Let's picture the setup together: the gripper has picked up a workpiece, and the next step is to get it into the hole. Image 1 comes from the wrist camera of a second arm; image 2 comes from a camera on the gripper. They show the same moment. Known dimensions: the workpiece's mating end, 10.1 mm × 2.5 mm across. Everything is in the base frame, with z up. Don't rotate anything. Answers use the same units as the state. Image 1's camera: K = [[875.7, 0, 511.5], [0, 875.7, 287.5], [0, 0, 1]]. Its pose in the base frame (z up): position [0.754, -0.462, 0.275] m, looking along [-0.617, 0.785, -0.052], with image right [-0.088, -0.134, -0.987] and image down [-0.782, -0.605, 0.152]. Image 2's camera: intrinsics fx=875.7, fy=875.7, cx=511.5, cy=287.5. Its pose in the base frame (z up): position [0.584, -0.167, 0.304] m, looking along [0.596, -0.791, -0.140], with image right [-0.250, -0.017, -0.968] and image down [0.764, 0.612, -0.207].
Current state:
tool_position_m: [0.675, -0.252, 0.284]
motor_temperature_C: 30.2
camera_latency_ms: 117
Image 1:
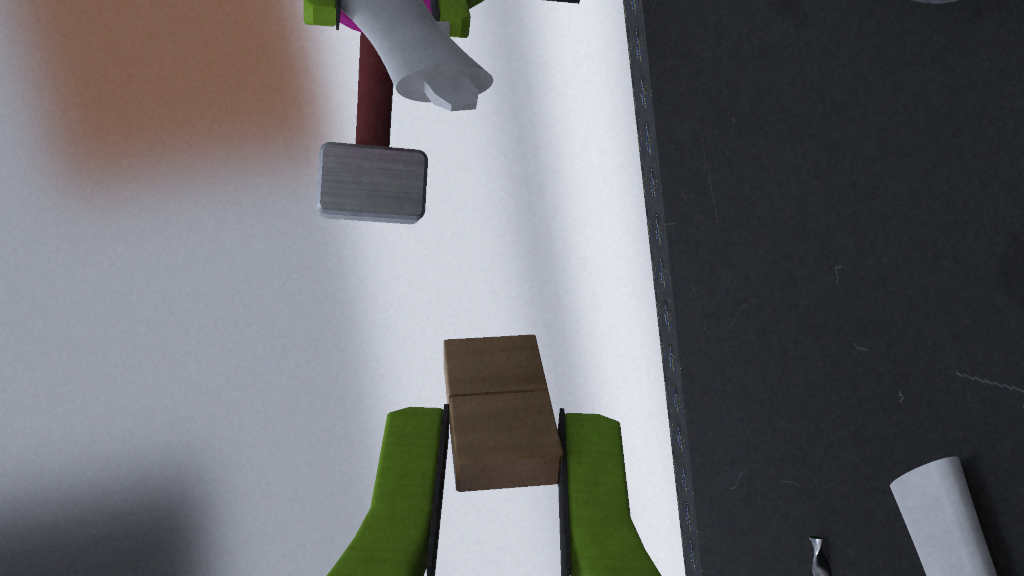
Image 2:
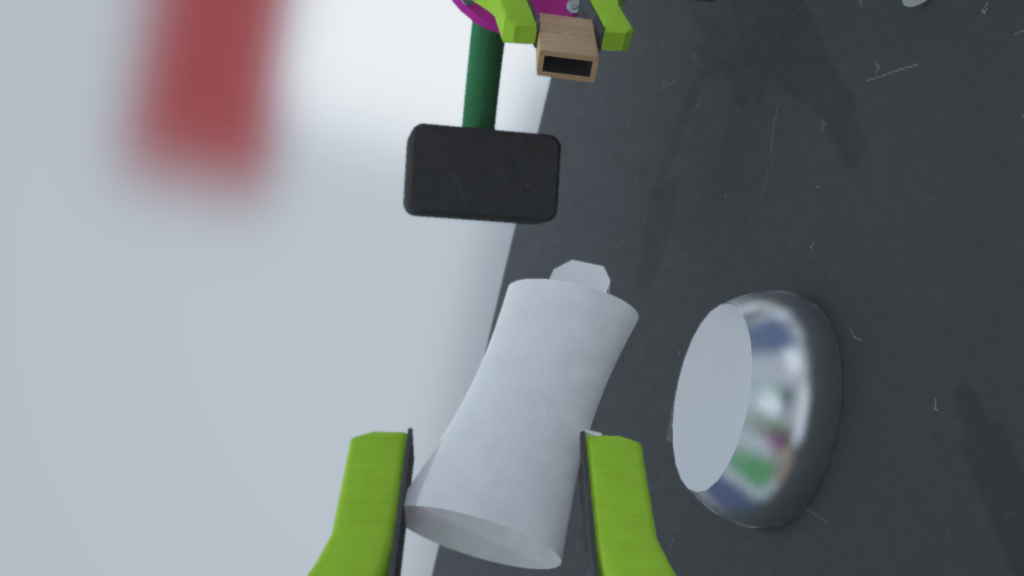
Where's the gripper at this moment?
[0.675, -0.252, 0.284]
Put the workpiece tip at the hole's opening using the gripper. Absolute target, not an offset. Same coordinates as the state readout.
[0.668, -0.322, 0.287]
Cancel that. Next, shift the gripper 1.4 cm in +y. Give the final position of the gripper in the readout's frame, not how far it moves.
[0.675, -0.238, 0.284]
